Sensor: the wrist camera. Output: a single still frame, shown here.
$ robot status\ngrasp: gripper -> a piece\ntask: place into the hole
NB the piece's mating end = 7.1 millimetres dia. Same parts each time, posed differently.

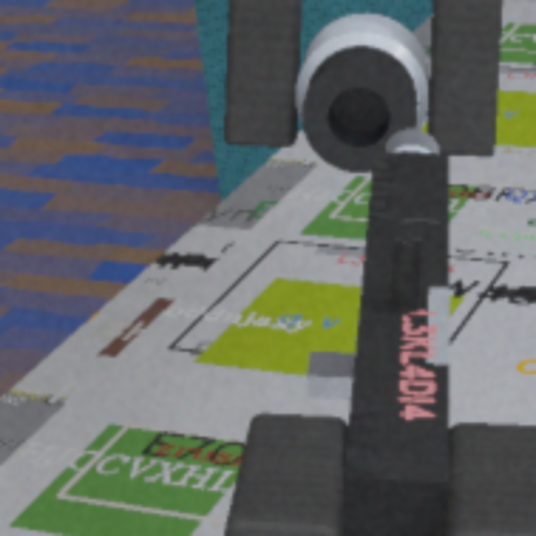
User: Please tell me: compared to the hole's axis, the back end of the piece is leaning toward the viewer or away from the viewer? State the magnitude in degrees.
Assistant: away, 8.8°

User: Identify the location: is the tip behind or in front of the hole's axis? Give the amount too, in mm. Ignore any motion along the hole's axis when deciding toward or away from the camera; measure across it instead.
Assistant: behind, 2 mm

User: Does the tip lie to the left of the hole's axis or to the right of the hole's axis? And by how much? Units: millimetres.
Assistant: right, 7 mm
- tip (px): [411, 153]
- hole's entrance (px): [359, 117]
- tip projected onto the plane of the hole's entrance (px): [412, 137]
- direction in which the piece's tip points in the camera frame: [0.02, -0.49, 0.87]
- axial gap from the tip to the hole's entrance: 8 mm

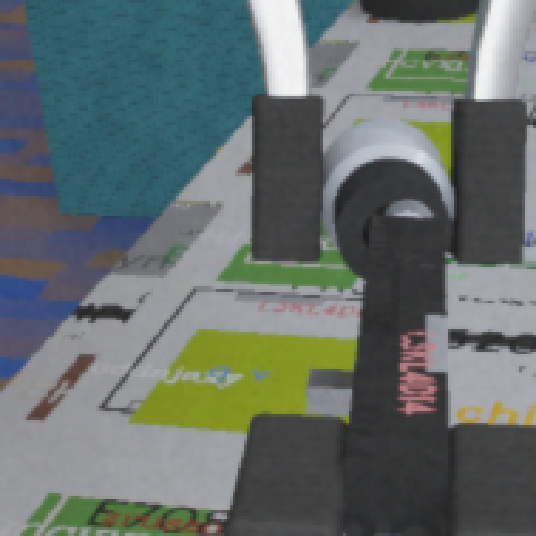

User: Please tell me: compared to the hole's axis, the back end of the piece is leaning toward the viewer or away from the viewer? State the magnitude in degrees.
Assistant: toward, 1.9°

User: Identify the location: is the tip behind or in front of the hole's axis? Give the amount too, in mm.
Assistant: in front, 1 mm

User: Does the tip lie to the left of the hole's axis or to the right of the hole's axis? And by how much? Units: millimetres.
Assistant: right, 2 mm

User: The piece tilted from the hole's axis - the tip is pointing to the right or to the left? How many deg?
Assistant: right, 5.7°
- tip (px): [408, 225]
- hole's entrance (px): [394, 233]
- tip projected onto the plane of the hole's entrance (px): [407, 224]
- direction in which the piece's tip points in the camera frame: [0.01, -0.35, 0.94]
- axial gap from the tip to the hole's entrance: 1 mm

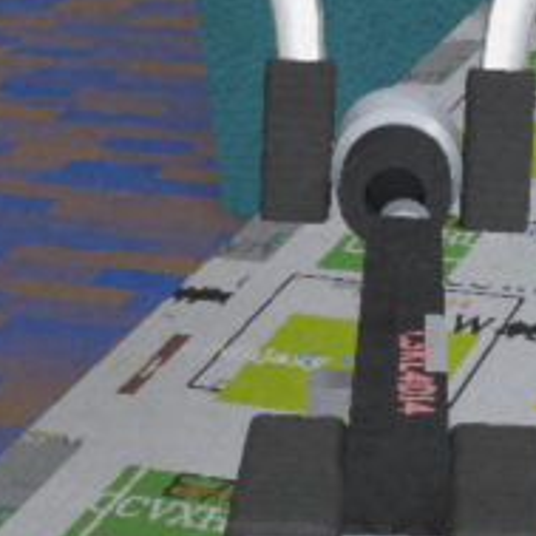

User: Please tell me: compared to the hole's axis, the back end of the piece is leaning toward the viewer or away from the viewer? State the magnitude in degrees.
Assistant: 0.0°

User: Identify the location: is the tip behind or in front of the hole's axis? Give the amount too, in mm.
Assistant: behind, 2 mm

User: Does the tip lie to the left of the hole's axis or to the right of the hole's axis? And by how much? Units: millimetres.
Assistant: right, 1 mm

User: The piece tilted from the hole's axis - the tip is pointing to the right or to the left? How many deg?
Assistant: left, 0.4°
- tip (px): [404, 225]
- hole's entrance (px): [394, 196]
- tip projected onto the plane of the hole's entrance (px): [404, 214]
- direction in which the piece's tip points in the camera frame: [0.00, -0.35, 0.94]
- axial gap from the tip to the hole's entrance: 4 mm

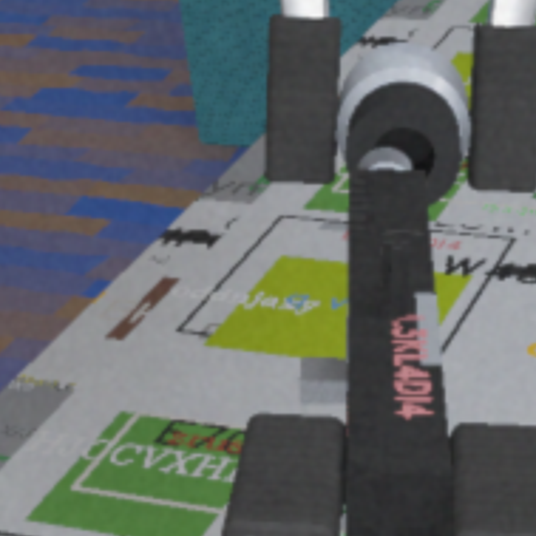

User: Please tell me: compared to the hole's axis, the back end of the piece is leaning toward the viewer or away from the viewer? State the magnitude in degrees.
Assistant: away, 4.0°

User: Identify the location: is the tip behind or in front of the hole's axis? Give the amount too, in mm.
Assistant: behind, 1 mm

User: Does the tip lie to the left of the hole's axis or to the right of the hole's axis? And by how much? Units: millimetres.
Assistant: left, 2 mm

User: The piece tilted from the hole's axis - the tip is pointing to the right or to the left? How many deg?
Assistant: left, 1.6°
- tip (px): [385, 172]
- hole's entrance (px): [403, 157]
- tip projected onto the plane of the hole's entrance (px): [385, 164]
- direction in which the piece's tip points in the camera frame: [-0.03, -0.45, 0.89]
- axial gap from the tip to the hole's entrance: 3 mm

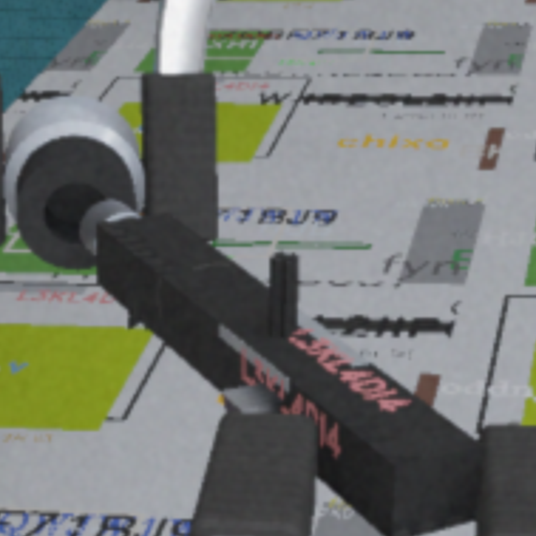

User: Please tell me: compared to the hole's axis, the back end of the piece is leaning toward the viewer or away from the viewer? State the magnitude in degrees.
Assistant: away, 2.3°

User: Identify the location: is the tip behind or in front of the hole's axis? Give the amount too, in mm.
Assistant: behind, 1 mm

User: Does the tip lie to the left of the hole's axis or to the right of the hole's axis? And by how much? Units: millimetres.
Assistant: right, 3 mm

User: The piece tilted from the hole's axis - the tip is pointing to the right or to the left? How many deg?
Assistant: left, 20.4°
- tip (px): [106, 226]
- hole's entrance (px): [77, 213]
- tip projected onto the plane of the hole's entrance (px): [104, 215]
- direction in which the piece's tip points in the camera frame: [-0.53, -0.34, 0.77]
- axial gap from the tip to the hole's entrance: 4 mm

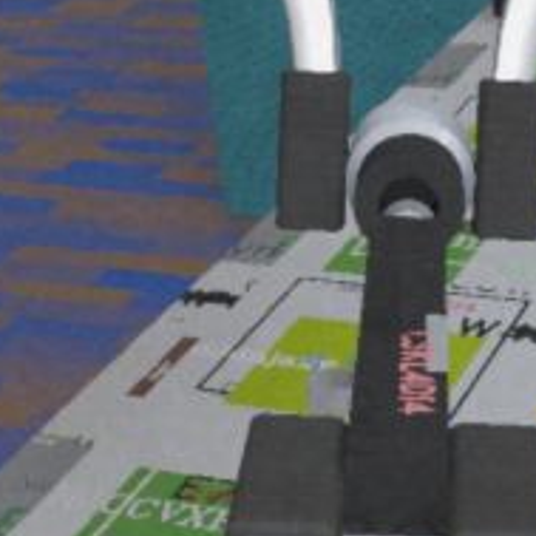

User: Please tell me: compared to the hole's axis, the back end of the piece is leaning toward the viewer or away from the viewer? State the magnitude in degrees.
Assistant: 0.0°

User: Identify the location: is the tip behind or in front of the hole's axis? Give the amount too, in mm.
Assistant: 0 mm

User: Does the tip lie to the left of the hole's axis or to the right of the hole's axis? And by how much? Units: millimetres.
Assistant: 0 mm

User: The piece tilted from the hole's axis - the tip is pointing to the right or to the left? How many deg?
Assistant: 0.0°
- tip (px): [408, 225]
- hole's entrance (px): [409, 205]
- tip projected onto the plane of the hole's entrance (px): [409, 205]
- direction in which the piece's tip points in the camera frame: [0.01, -0.35, 0.94]
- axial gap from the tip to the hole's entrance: 8 mm

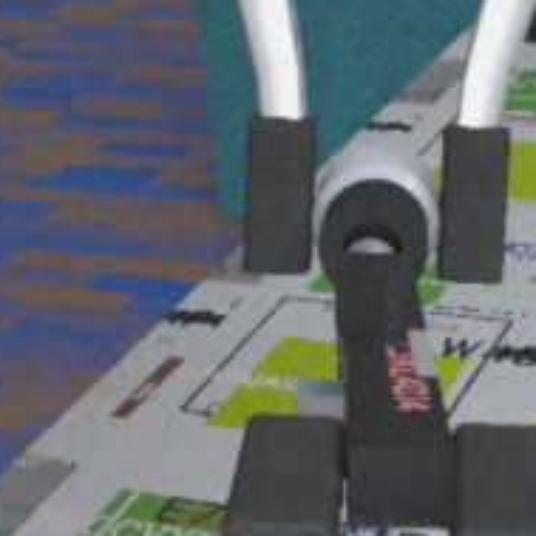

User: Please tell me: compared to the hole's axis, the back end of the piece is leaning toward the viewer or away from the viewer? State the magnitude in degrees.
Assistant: toward, 5.2°

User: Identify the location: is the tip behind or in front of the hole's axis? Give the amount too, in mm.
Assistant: in front, 1 mm

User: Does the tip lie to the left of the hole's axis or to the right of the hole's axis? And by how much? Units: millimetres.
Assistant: 0 mm

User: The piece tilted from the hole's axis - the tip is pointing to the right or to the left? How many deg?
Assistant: left, 3.6°
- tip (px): [369, 265]
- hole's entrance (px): [373, 251]
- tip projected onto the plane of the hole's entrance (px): [372, 240]
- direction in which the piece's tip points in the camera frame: [-0.07, -0.27, 0.96]
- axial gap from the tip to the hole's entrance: 10 mm

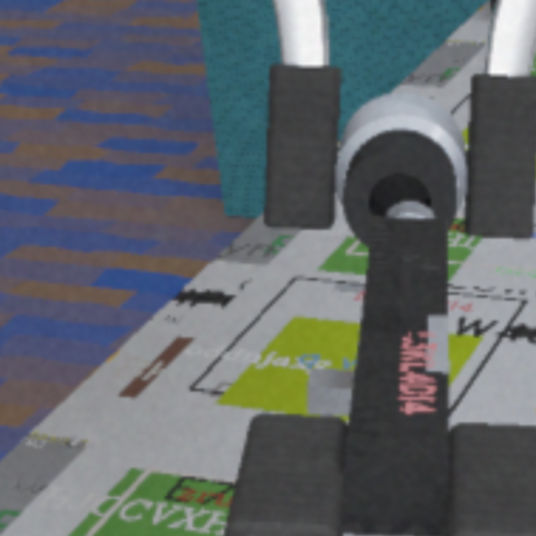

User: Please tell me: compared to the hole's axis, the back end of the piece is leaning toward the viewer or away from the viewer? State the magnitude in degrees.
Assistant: toward, 0.2°

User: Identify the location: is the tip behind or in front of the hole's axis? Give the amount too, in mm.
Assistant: behind, 2 mm

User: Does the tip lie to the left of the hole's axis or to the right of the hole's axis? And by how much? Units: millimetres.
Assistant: right, 1 mm

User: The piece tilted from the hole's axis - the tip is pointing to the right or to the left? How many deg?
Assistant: right, 0.2°
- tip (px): [409, 226]
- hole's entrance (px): [399, 203]
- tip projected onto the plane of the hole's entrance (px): [410, 217]
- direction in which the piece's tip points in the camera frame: [0.01, -0.35, 0.94]
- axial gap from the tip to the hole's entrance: 4 mm
